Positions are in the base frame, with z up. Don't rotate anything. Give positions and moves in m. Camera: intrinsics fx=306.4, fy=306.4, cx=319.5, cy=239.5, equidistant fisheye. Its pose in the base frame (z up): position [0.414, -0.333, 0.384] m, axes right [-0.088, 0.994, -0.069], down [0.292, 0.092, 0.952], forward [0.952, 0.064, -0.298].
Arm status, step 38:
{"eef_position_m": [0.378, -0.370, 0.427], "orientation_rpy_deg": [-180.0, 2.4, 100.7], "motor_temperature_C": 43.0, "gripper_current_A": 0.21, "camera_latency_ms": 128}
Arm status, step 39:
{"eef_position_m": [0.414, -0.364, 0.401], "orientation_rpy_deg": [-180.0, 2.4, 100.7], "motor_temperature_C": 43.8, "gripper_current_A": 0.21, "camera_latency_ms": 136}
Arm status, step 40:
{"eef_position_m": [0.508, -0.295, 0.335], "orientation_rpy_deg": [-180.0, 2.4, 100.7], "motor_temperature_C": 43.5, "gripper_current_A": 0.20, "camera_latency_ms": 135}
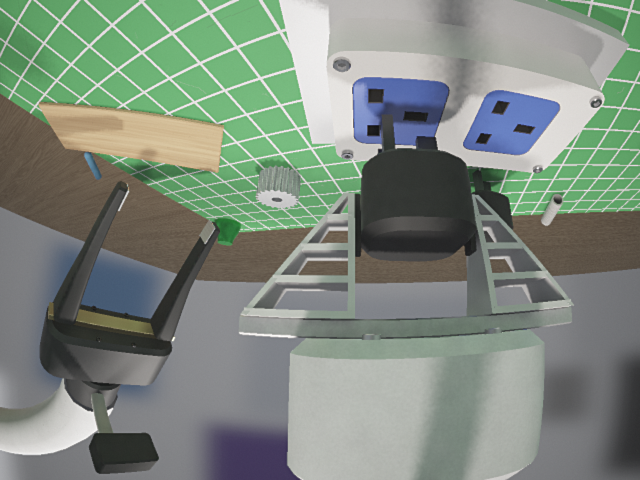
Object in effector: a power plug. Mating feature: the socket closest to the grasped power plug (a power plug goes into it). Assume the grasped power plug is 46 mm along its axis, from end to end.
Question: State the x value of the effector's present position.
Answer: 0.508 m
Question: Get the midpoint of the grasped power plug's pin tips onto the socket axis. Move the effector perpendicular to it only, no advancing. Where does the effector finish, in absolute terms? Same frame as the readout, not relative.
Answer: [0.506, -0.299, 0.335]
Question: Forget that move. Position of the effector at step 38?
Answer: [0.378, -0.370, 0.427]
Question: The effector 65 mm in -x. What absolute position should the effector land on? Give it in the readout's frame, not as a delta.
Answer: [0.443, -0.295, 0.335]
